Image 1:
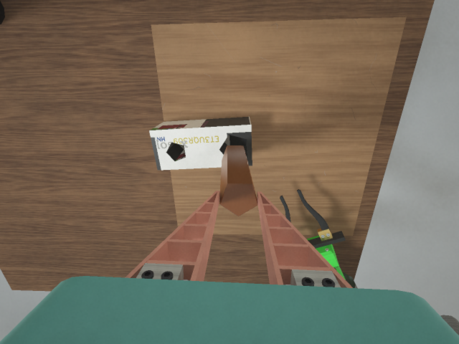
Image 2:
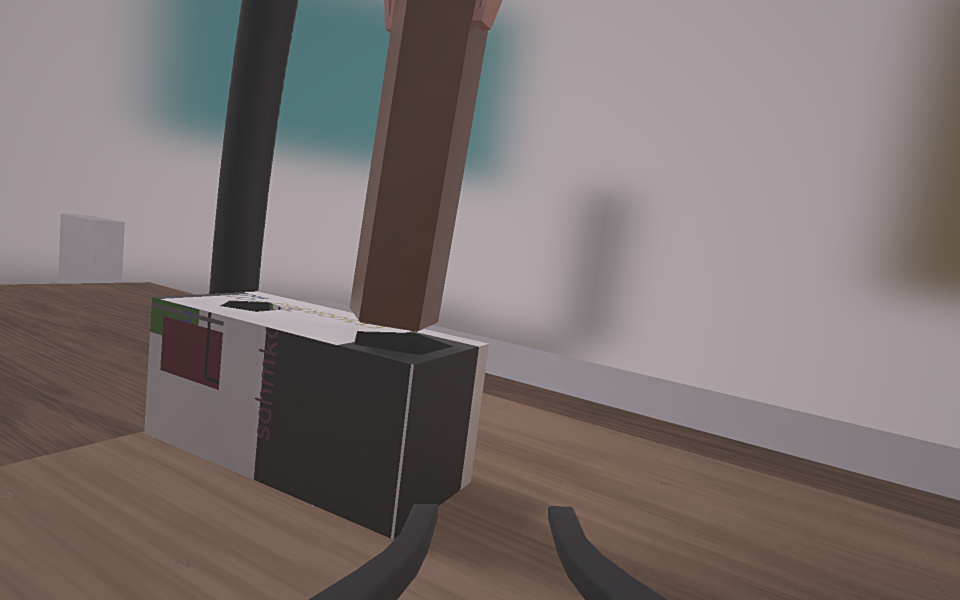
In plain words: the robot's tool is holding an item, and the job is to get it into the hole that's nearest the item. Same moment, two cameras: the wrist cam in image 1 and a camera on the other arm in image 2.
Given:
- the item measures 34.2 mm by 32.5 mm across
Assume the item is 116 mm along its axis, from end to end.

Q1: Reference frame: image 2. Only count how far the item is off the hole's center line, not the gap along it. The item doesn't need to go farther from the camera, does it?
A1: Yes, it does.

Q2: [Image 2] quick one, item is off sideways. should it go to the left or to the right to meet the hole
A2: to the right

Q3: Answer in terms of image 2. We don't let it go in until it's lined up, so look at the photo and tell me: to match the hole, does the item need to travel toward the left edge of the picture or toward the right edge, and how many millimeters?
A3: Toward the right edge, 3.8 mm

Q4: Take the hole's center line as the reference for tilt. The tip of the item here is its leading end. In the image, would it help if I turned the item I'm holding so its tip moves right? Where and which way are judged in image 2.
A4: Yes
